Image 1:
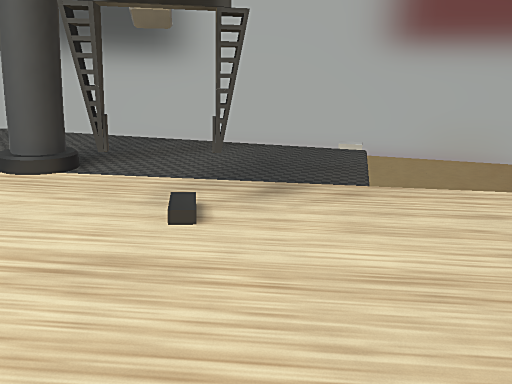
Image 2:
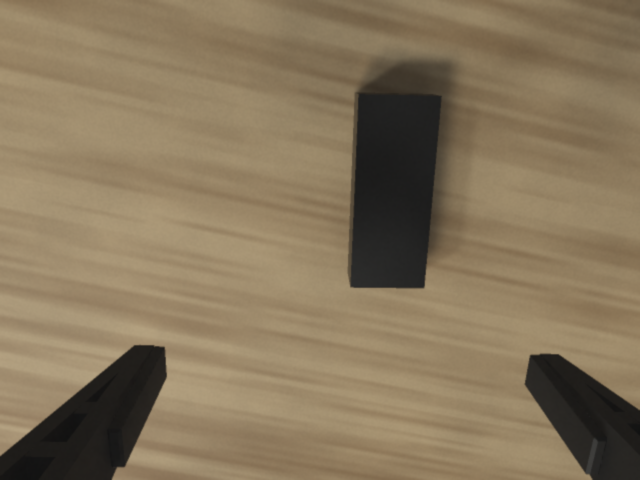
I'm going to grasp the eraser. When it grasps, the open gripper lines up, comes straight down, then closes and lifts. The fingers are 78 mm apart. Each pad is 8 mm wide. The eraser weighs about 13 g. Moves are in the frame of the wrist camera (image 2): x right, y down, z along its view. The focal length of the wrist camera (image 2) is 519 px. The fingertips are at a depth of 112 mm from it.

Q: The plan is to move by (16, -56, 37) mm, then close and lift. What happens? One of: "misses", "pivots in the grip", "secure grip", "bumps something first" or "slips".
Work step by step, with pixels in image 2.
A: Open fingertips: (259, 135) and (529, 144)
Their height above the table: 6 mm
Way in: clear.
The fingers overlap it by 6 mm from their tips.
Width at the pads: 22 mm
Once gripped, the pads press on it head-on.
Weight: about 13 g
Center of mass: (390, 192), 15 mm horizontally from the middle of where it's gripped
The pads can hold that.
Answer: secure grip
